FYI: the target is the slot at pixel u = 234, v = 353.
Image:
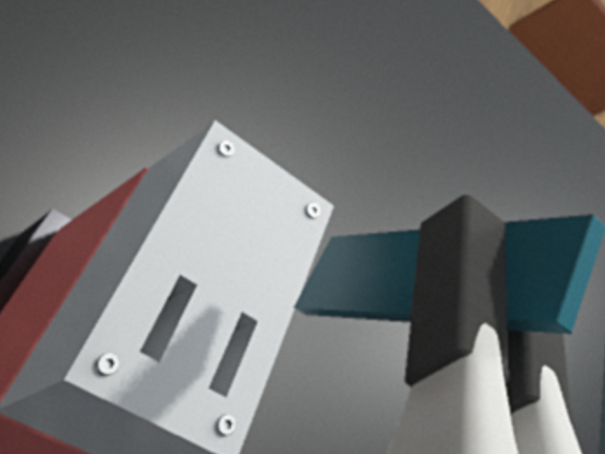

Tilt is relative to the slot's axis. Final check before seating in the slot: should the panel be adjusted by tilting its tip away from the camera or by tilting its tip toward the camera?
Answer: It should be adjusted by tilting its tip 13° toward the camera.
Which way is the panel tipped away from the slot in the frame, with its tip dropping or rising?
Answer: rising
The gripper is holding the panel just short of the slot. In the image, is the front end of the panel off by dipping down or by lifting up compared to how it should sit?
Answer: up
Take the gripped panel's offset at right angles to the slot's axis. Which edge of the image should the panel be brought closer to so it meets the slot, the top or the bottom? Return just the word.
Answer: bottom
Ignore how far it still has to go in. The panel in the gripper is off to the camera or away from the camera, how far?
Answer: Away from the camera, 9.5 mm.
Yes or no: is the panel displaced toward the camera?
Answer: No
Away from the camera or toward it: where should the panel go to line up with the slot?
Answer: Toward it
